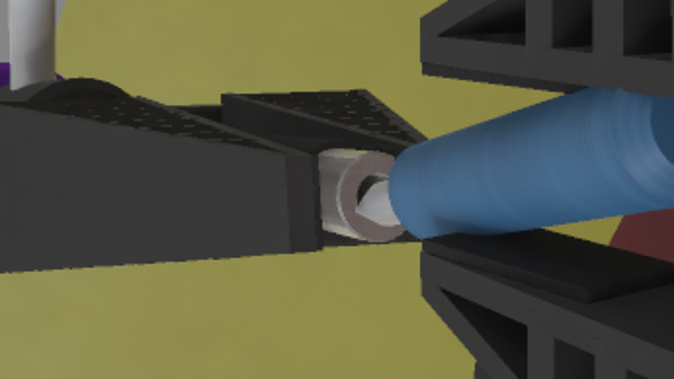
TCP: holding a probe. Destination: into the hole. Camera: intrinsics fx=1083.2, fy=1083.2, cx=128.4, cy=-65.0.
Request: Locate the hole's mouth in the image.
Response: (378, 197)
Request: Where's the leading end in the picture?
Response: (357, 210)
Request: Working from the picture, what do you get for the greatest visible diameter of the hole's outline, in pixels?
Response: 48 px
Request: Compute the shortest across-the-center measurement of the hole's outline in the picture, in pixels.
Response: 42 px
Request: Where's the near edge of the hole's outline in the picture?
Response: (357, 193)
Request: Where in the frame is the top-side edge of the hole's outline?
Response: (381, 173)
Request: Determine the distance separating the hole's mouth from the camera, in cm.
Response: 16.7 cm
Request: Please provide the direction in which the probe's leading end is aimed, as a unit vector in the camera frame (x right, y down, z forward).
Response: [-0.23, 0.34, 0.91]
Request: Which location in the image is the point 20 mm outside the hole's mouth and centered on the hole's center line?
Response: (451, 209)
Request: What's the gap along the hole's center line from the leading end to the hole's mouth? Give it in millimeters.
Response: 16.7 mm
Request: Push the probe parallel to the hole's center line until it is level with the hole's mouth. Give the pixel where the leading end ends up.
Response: (305, 199)
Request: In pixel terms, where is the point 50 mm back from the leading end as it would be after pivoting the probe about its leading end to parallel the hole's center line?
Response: (625, 264)
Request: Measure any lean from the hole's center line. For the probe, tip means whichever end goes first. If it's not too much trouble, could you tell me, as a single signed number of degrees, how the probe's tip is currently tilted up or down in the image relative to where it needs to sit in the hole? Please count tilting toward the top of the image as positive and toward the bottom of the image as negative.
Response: -10.5°
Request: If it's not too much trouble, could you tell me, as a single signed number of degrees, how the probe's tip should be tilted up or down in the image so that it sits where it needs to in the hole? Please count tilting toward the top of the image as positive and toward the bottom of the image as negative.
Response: +10.5°
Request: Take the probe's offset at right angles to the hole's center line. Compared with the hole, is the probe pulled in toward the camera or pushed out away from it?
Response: Pulled in
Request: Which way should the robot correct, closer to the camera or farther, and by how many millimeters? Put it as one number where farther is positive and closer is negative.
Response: +11.3 mm
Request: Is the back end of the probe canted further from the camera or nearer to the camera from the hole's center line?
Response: nearer
